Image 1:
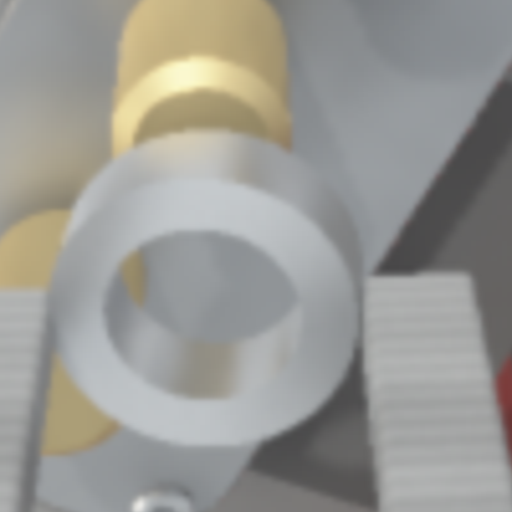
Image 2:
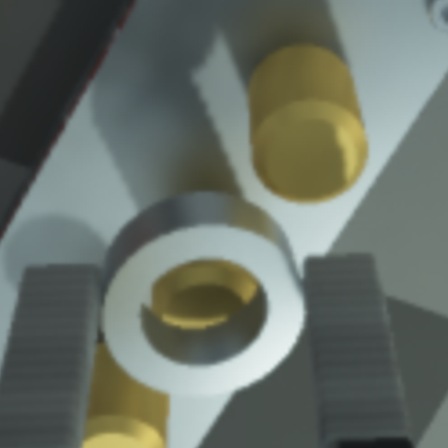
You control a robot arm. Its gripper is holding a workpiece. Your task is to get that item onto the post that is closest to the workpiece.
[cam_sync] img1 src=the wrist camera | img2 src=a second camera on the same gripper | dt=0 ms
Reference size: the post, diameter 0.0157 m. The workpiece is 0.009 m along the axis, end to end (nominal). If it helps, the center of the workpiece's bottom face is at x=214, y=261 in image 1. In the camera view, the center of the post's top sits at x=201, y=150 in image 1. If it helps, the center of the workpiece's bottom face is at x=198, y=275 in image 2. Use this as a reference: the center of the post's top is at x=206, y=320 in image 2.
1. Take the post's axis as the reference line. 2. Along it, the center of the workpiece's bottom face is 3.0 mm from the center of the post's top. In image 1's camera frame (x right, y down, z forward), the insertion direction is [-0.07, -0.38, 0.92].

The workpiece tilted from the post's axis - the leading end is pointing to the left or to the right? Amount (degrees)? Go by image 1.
6° right
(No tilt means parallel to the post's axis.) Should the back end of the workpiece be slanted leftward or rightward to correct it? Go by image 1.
It should be slanted rightward.
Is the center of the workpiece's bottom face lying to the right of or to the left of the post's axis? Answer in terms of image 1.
Right
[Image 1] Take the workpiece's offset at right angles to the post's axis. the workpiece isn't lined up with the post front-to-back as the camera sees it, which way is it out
back, away from the camera
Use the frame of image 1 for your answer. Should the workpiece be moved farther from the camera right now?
No
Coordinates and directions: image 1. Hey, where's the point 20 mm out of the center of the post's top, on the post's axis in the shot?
x=199, y=272
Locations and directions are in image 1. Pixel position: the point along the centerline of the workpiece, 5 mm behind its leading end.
x=207, y=292
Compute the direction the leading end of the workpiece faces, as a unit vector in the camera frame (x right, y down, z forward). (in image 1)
[0.03, -0.38, 0.93]
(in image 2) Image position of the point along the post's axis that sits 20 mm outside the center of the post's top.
x=206, y=414
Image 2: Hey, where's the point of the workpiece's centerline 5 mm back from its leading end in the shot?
x=202, y=296
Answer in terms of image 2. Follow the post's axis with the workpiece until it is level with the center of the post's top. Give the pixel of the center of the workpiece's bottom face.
x=198, y=263
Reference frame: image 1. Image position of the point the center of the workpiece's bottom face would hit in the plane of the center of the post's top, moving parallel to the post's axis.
x=214, y=243
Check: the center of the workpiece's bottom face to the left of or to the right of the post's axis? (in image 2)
Left
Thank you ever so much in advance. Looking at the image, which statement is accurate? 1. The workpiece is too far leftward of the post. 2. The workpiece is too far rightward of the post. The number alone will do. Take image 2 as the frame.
1
